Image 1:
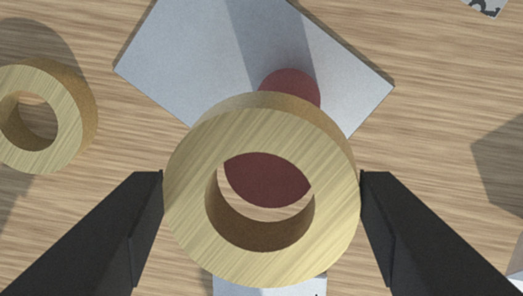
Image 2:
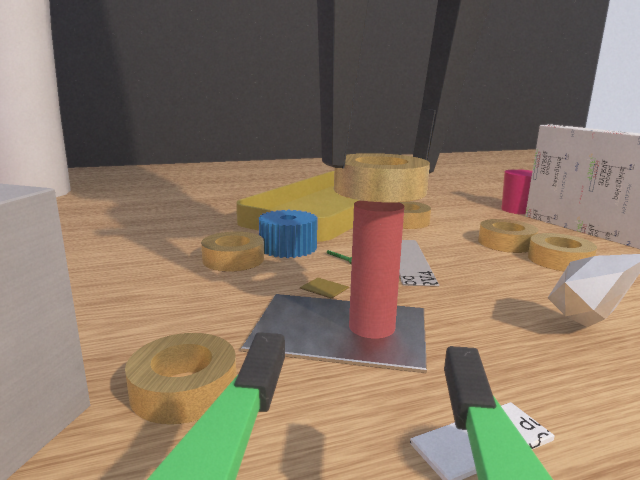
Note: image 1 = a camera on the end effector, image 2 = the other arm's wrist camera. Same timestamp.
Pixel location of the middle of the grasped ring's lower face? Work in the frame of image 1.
(266, 177)
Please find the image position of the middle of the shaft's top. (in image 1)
(269, 166)
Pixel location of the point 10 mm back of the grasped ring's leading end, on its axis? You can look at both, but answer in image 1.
(261, 195)
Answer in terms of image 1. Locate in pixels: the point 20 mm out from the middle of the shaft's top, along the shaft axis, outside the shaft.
(259, 202)
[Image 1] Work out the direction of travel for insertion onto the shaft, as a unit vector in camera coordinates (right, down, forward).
[0.12, -0.35, 0.93]
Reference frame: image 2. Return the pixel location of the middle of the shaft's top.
(379, 204)
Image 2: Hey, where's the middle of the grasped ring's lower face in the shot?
(379, 191)
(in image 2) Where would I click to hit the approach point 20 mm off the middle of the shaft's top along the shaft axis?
(381, 161)
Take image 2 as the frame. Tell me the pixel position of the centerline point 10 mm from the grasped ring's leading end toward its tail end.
(381, 169)
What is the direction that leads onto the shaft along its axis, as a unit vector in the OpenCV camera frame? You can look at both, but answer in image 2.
[-0.02, 0.95, 0.32]
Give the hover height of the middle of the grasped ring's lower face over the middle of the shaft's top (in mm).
6.5 mm
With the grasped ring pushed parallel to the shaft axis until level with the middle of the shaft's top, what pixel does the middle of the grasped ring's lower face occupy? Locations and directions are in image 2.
(379, 205)
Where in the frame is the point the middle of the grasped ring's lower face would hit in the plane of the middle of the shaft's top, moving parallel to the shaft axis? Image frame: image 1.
(269, 166)
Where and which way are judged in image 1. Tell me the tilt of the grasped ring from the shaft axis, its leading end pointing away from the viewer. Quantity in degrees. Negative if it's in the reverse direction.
0.0
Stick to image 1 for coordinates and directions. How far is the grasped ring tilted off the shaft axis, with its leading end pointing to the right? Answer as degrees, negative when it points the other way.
-0.4
